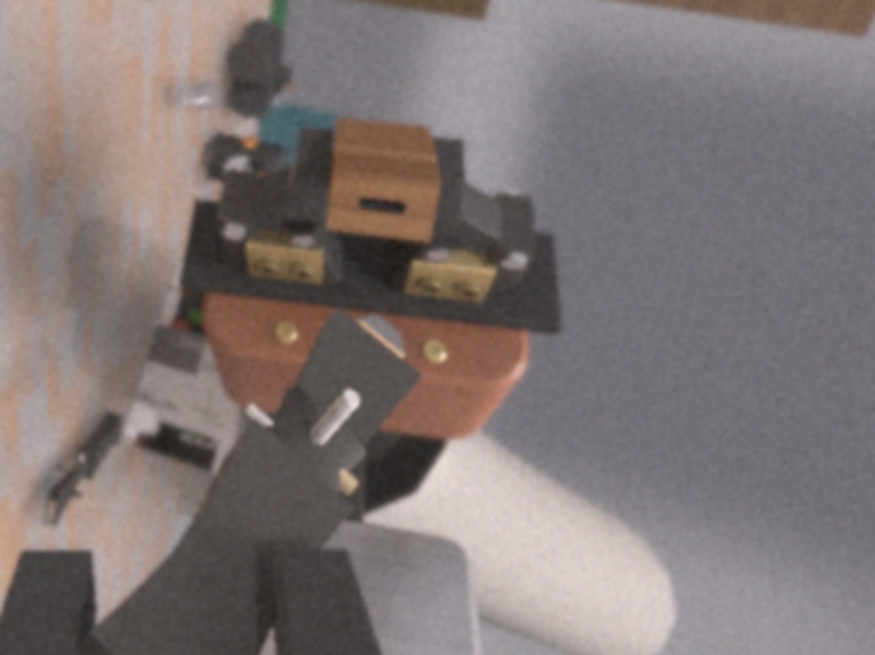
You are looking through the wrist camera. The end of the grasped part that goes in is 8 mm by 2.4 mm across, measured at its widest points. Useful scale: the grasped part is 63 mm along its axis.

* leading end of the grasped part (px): (386, 326)
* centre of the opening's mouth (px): (382, 205)
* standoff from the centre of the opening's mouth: 28 mm
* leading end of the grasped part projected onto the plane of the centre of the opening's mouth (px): (380, 223)

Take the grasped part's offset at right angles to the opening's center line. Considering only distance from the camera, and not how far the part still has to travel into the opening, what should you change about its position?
Move it closer to the camera

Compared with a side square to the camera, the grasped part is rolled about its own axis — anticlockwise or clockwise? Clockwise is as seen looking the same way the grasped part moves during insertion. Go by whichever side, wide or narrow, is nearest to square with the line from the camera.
clockwise

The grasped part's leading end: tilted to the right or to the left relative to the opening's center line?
right

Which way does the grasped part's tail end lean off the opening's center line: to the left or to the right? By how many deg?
19 deg left

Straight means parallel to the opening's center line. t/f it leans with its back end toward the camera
true

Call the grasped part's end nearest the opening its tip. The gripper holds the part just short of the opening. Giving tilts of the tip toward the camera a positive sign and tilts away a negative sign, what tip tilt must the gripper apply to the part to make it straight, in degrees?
+9°

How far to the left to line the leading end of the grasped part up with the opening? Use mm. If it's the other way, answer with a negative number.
-1

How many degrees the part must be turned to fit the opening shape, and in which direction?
24° counterclockwise

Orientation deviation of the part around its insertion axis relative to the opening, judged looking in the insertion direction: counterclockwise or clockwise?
clockwise
